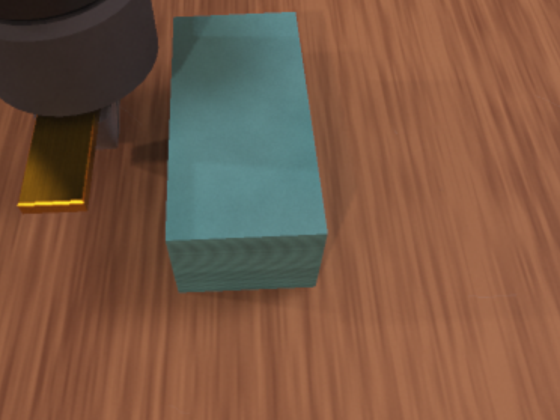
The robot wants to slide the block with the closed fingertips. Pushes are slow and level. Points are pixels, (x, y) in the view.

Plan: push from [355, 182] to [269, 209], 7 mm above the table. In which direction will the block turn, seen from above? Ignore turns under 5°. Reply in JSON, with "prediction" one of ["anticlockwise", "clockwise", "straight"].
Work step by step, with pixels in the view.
In the view, it goes mostly left.
The center of mass is at [240, 144]. Projected to the push's height, it's at [240, 164].
The push's line passes below the center of mass.
Pushing left, below the center of mass, turns it clockwise.
Answer: {"prediction": "clockwise"}
